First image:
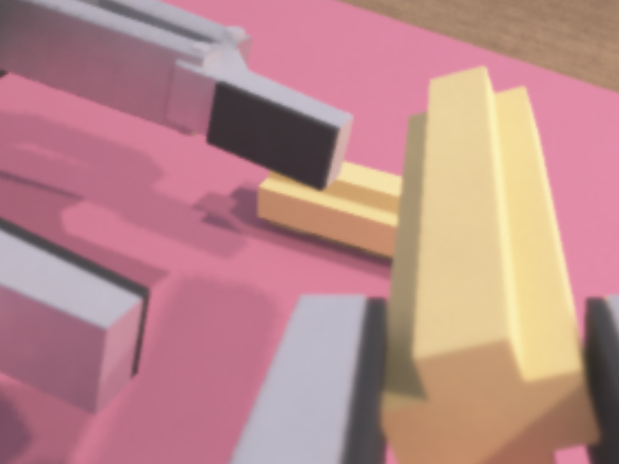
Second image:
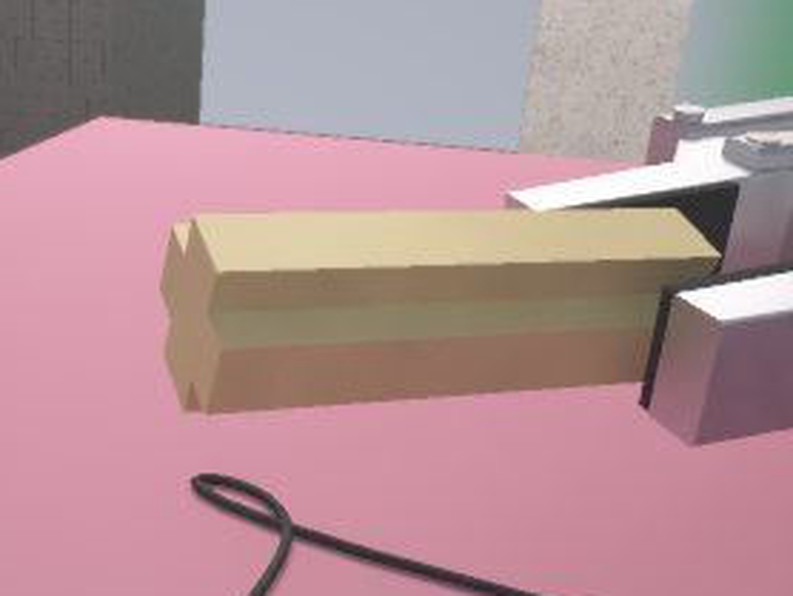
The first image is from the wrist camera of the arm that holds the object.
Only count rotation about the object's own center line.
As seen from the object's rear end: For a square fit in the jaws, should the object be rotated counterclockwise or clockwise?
Clockwise
